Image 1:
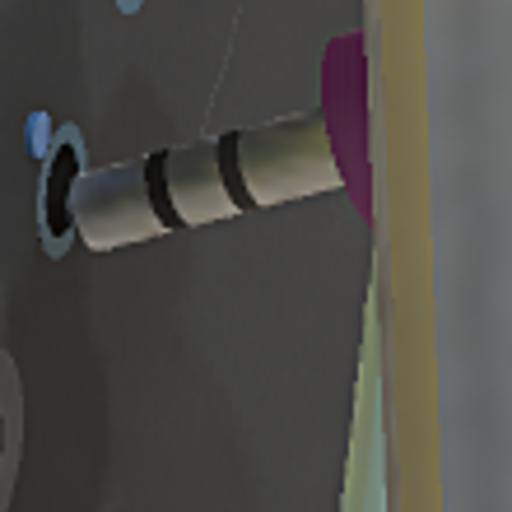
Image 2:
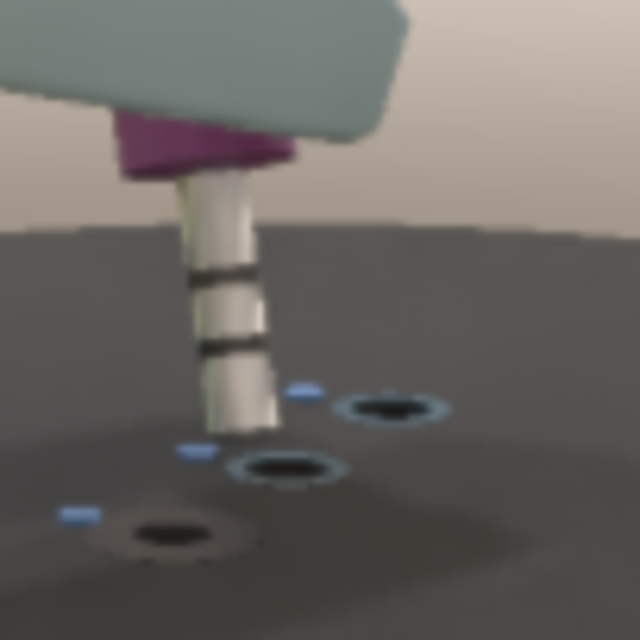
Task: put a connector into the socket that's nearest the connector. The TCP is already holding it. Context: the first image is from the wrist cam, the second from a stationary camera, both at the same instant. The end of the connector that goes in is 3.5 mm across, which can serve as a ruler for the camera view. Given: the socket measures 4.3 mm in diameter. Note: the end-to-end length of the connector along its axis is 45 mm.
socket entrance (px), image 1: x=61, y=190
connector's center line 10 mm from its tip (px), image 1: x=283, y=159
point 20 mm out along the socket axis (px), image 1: x=496, y=237
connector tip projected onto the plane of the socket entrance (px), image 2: x=245, y=475
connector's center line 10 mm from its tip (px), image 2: x=219, y=244
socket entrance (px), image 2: x=286, y=469
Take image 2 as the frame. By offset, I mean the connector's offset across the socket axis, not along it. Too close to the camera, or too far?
Too close.
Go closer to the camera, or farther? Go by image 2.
Farther.
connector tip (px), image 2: x=245, y=441
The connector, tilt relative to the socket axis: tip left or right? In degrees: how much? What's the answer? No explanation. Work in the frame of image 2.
right, 7°
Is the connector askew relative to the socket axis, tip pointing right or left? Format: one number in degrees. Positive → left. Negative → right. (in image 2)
-7
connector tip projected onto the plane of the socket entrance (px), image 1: x=42, y=210
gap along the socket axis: 1.7 mm
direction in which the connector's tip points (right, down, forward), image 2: [0.10, 0.97, -0.21]
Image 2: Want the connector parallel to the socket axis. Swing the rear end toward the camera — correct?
yes
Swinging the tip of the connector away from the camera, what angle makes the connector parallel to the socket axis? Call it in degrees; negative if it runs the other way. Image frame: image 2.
19
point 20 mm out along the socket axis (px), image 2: x=281, y=79
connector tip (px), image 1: x=79, y=215
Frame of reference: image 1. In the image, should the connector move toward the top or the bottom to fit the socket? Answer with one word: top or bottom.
top
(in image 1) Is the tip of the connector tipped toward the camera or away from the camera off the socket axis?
away
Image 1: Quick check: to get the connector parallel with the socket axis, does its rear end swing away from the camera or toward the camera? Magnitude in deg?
away, 6°
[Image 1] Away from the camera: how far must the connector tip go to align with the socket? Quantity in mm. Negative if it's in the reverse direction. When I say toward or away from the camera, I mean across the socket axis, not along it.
2.1
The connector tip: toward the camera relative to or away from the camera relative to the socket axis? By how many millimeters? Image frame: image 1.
toward, 2.1 mm
